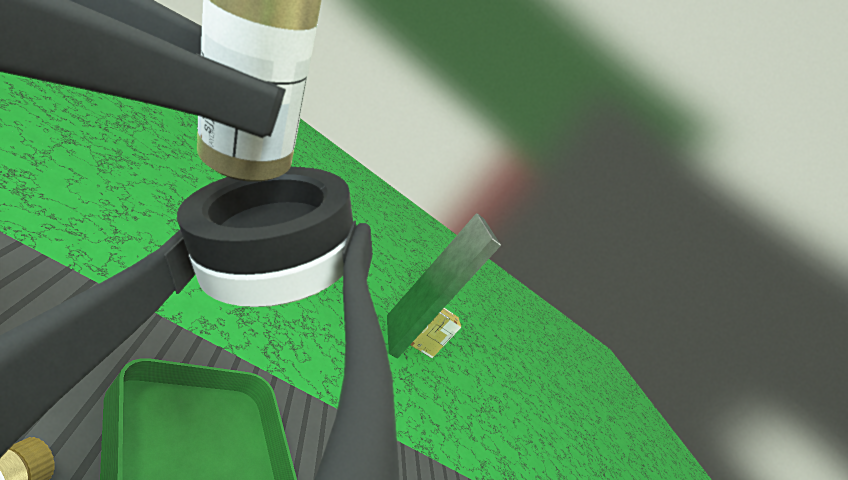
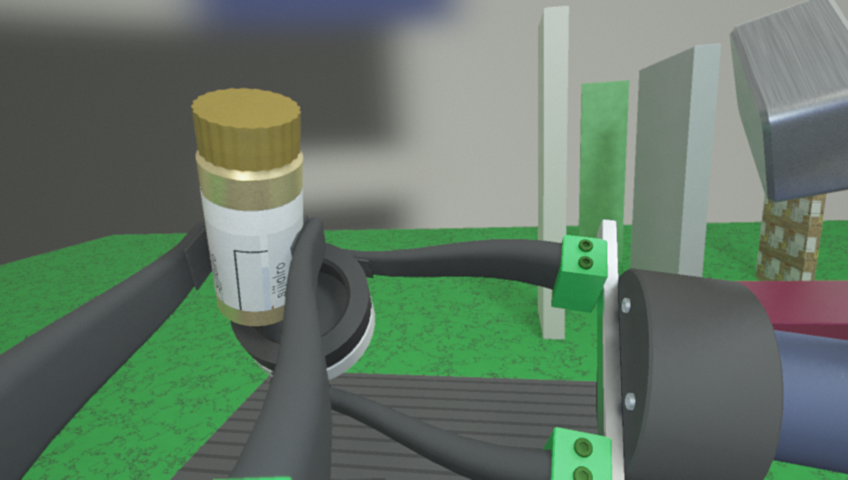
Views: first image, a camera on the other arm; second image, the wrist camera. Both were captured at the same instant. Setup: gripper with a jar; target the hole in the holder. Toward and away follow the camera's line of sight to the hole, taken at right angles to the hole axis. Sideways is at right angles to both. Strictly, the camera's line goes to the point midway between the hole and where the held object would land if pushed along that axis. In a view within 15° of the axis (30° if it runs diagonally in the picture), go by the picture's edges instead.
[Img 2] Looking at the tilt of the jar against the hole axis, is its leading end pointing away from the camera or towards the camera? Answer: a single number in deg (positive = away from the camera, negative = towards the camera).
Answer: -10
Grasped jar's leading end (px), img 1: [245, 159]
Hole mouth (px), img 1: [266, 198]
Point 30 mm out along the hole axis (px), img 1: [245, 102]
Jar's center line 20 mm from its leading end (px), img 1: [252, 102]
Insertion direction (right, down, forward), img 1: [0.02, 0.86, 0.52]
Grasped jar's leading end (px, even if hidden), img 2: [261, 299]
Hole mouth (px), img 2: [299, 297]
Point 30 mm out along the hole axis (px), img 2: [278, 254]
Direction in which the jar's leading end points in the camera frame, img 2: [-0.16, 0.80, 0.59]
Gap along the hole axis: 9.3 mm
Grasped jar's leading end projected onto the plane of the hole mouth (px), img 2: [268, 311]
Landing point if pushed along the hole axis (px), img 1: [251, 186]
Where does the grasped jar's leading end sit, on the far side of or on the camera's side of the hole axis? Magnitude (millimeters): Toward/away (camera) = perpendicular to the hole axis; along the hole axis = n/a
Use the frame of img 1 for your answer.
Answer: 11.6 mm to the far side
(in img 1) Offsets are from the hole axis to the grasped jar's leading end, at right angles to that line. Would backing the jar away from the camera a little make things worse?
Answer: Yes
